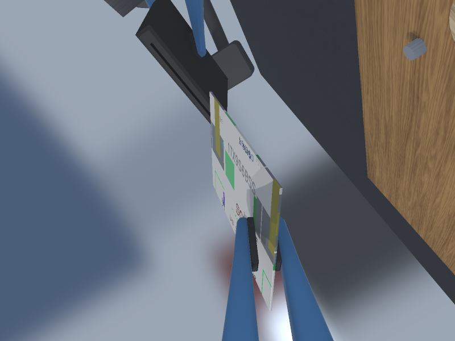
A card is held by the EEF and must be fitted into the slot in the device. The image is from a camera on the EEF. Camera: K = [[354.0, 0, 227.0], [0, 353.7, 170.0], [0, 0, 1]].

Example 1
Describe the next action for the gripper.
Swing the card's back end 14 degrees left and 12 degrees to the far side, pivoting on its tip. Roll it 35 degrees counterclockwise, as seen from its back end. Move the card 19.4 mm left and 12.9 mm to the near side. Then guide it straight in.
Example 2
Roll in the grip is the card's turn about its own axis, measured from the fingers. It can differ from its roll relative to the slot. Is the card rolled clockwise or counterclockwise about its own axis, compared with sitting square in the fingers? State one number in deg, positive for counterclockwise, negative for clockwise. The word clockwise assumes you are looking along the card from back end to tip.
+1
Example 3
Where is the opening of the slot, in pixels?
(183, 83)
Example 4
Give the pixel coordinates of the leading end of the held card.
(212, 141)
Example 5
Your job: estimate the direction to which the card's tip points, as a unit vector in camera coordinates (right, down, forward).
[-0.27, -0.50, 0.82]
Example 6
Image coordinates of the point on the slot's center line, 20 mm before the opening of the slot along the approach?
(179, 101)
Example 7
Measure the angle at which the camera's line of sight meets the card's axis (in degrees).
30
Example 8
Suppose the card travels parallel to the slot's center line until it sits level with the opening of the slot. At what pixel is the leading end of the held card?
(214, 108)
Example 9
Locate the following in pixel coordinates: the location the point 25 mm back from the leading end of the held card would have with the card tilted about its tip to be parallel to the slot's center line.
(209, 173)
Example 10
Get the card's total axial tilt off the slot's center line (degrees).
19
